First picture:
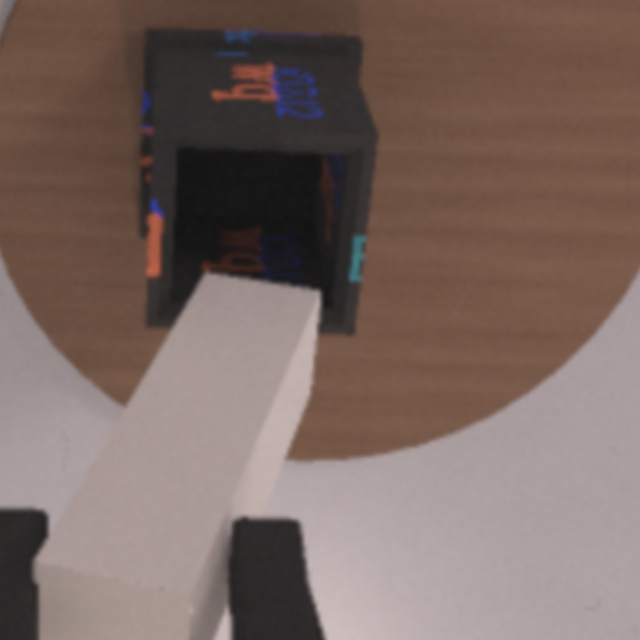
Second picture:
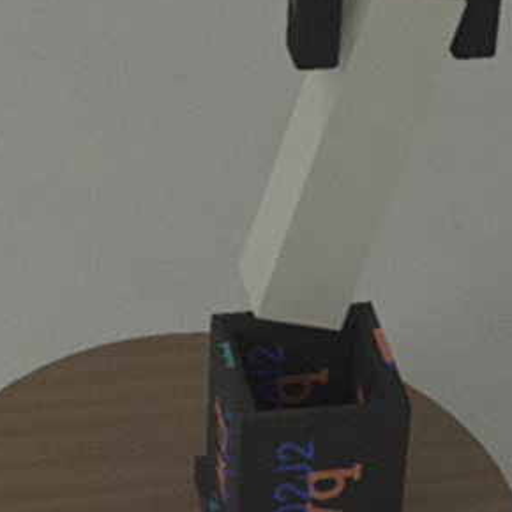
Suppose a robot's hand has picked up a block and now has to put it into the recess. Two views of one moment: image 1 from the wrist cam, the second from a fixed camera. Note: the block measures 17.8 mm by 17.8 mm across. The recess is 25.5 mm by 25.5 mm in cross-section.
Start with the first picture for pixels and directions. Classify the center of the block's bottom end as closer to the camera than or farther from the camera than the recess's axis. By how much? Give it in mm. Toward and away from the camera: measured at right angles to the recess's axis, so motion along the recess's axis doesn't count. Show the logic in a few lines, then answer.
The first picture: tip at (258, 333), recess at (257, 235)
The second picture: tip at (288, 297), recess at (308, 358)
Let g be the gap along the axis, d the offset away from the first picture's camera, and s the offset to the right in the first picture
s ≈ -1.5 mm
In the first picture it looks 15.0 mm out along the axis: 0.4 g + 0.92 d + 0.01 s = 15.0
In the second picture it looks 11.7 mm out along the axis: 0.78 g + 0.56 d - 0.26 s = 11.7
Solving: g = 4.0 mm, d = 14.6 mm
=> Farther, 14.6 mm

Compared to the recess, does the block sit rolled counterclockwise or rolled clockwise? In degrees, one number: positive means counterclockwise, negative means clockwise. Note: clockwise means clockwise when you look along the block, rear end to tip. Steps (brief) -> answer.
Across its tip, its midline runs from (203, 324) to (315, 343)
Matched to the recess, that would run from (203, 324) to (315, 343)
So it's rolled about 0°
=> 0

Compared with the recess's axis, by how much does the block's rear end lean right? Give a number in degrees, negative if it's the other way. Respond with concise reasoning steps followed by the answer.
Tip at (258, 333)
50 mm back along its center line: (170, 516)
If it were straight, that would be at (278, 519)
The difference has a component of 107.8 px left
At about 8.04 px/mm, that's 107.8 / 8.04 = 13.4 mm
Its rear end leans asin(13.4 / 50) = 16° that way, so its tip points right
=> -16
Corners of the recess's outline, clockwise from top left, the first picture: (177, 151), (350, 158), (333, 313), (169, 307)
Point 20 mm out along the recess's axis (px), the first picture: (264, 292)
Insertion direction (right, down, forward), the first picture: [0.01, -0.50, 0.87]
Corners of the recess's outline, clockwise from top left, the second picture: (232, 323), (357, 313), (388, 394), (257, 405)
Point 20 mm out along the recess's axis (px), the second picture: (313, 275)
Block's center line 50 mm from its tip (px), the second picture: (367, 84)
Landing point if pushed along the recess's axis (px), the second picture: (287, 312)
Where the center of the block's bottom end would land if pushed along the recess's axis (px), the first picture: (257, 322)

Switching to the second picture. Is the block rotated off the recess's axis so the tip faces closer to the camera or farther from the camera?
Closer

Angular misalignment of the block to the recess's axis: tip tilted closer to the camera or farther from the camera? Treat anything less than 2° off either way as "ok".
Closer
